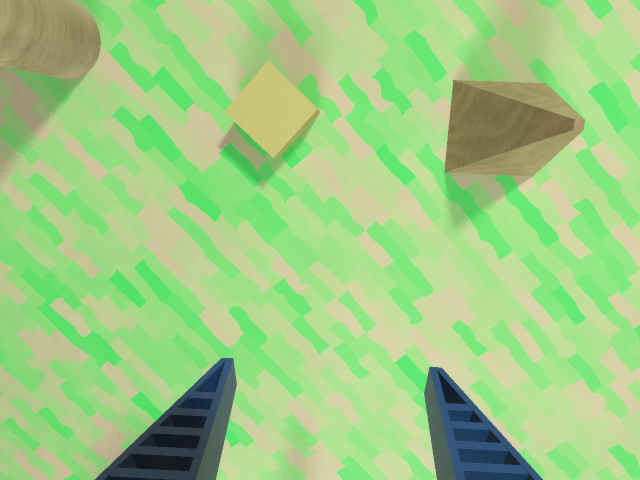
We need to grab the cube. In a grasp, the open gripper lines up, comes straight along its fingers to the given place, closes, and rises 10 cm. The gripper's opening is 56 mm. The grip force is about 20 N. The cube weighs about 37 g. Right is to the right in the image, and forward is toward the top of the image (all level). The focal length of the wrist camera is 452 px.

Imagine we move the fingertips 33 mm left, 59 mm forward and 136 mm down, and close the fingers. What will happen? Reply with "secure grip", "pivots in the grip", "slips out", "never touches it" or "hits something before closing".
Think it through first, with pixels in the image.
Open fingertips: (225, 152) and (325, 154)
Their height above the table: 19 mm
Way in: clear.
The fingers overlap it by 15 mm from their tips.
They meet a corner or a slope.
That's too steep for friction to hold.
Answer: slips out
